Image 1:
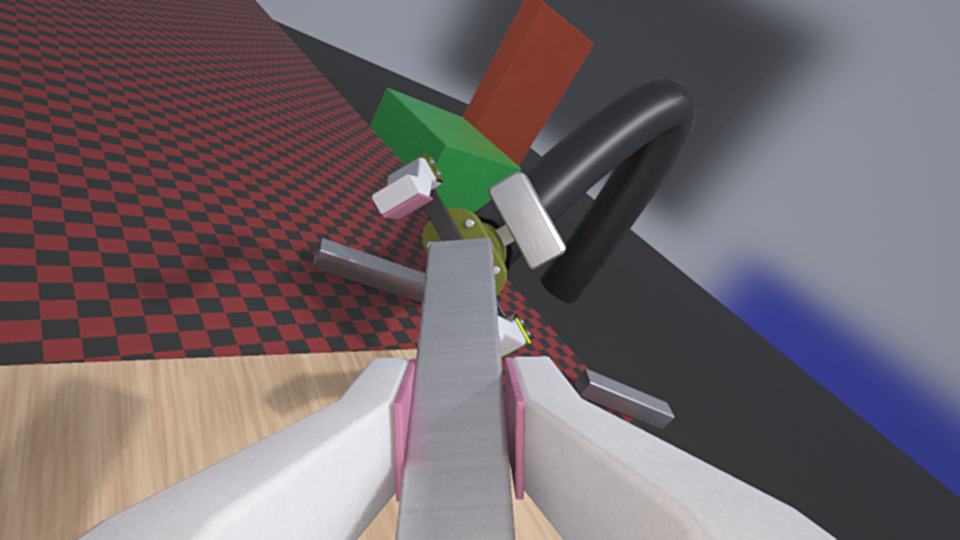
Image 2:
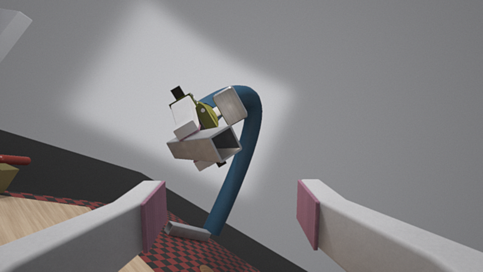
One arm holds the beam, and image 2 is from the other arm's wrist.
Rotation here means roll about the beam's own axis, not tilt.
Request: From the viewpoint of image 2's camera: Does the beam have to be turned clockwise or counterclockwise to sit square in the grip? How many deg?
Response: 5.1° counterclockwise
